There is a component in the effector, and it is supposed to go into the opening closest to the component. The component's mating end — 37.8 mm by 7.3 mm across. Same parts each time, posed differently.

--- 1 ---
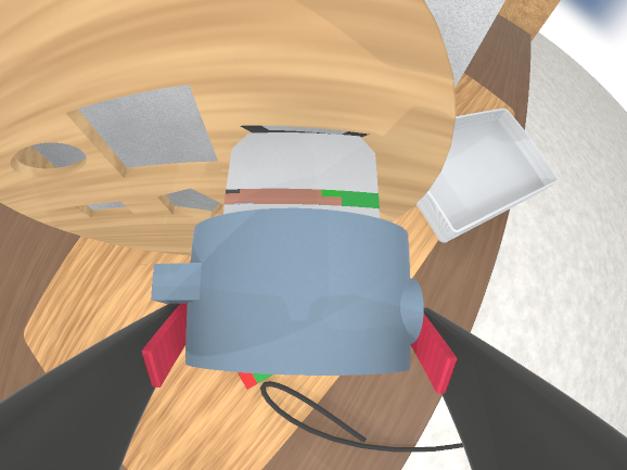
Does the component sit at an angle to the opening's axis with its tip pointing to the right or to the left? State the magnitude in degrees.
3 degrees left
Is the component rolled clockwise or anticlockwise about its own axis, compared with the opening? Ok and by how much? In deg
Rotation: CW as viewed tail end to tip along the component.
1 degree anticlockwise
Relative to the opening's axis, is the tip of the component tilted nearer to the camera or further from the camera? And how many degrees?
3 degrees nearer
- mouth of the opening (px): (303, 135)
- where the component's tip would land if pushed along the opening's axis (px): (305, 124)

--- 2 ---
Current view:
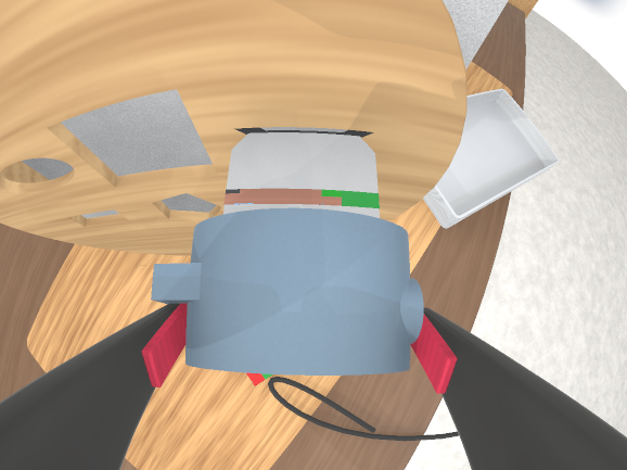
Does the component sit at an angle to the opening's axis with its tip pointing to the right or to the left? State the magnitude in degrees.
0 degrees
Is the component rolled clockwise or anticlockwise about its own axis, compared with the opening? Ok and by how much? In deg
0 degrees
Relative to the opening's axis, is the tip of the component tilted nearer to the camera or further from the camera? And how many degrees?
0 degrees
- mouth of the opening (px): (304, 135)
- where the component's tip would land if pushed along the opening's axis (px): (304, 135)
